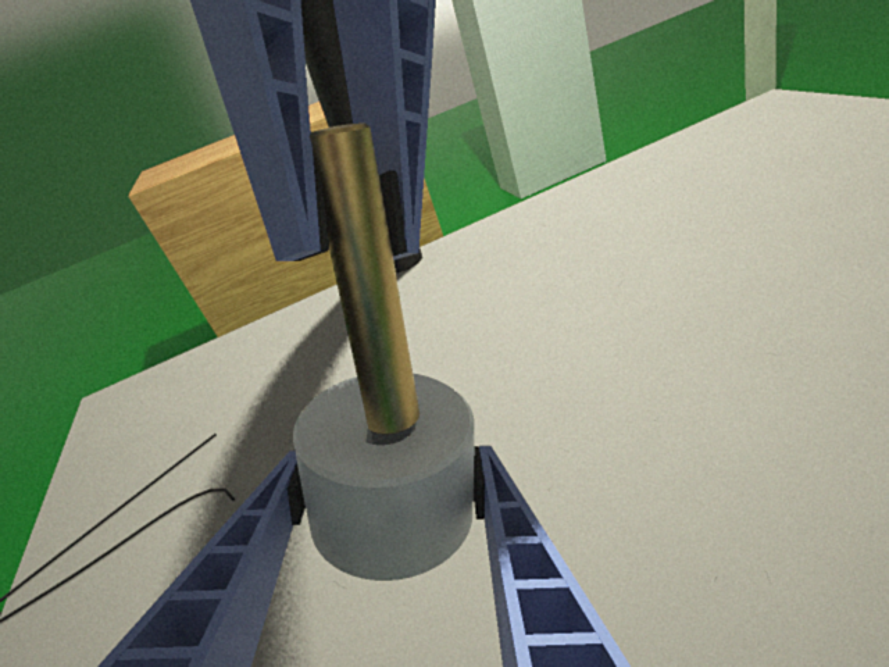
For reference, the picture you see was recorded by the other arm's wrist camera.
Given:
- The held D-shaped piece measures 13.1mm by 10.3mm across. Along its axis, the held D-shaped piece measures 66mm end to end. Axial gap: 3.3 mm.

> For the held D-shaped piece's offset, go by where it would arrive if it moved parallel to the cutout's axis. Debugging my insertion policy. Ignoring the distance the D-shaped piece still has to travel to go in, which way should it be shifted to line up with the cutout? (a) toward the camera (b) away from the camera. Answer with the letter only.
b
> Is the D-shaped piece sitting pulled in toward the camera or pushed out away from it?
Pulled in toward the camera, 2.9 mm.
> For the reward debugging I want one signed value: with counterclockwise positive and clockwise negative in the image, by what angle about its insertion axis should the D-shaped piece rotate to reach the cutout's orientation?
22°
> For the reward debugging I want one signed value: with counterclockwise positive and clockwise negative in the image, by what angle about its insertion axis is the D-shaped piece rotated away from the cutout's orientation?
-22°
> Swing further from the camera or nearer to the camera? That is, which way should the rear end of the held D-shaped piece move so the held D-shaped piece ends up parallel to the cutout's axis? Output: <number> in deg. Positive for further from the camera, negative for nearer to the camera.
-7
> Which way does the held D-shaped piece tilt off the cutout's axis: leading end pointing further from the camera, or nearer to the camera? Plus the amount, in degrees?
7° nearer
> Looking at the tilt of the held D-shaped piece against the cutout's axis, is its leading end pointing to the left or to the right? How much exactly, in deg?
6° right
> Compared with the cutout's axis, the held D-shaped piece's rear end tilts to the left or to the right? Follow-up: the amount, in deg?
6° left
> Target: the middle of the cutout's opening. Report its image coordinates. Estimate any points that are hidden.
(384, 424)
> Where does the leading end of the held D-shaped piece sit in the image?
(393, 420)
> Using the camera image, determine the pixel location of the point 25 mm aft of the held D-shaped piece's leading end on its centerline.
(374, 323)
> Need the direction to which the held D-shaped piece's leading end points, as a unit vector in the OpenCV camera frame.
[0.13, 0.91, 0.40]
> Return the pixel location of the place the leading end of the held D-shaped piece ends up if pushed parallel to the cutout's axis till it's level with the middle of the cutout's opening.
(393, 431)
